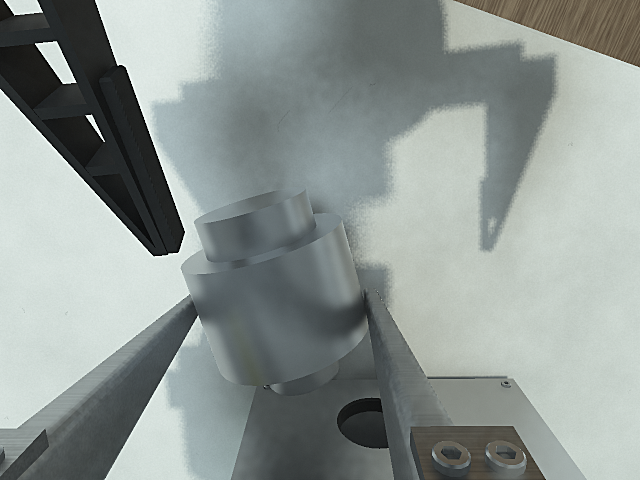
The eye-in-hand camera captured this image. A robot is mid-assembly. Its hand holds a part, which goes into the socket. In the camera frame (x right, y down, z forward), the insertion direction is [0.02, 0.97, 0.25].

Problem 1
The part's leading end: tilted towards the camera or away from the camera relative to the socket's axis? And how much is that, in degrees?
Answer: Away, 1°

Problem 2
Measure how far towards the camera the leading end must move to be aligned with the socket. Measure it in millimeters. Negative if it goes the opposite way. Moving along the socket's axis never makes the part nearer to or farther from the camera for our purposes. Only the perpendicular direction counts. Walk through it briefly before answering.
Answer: Leading end at [305, 373], socket at [375, 421]
Gap along the axis ≈ 24.9 mm
Pushed straight in, it lands at [306, 428]
Its miss has a component of 8.4 px towards the camera
Scale that way ≈ 1.66 px/mm
Offset = 8.4 / 1.66 = 5.1 mm
Answer: -5.1

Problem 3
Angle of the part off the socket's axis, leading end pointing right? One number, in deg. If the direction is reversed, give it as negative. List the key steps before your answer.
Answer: Leading end at [305, 373]
50 mm back along its center line: [266, 252]
If it were straight, that would be at [301, 247]
The difference has a component of 35.4 px left
At about 2.81 px/mm, that's 35.4 / 2.81 = 12.6 mm
Its rear end leans asin(12.6 / 50) = 15° that way, so its leading end points right
Answer: 15
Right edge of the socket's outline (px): [411, 421]
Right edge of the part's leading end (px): [339, 365]
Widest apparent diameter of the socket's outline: 73 px
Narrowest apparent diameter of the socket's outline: 47 px
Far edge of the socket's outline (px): [372, 399]
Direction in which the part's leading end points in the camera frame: [0.27, 0.93, 0.24]
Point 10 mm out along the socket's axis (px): [375, 399]
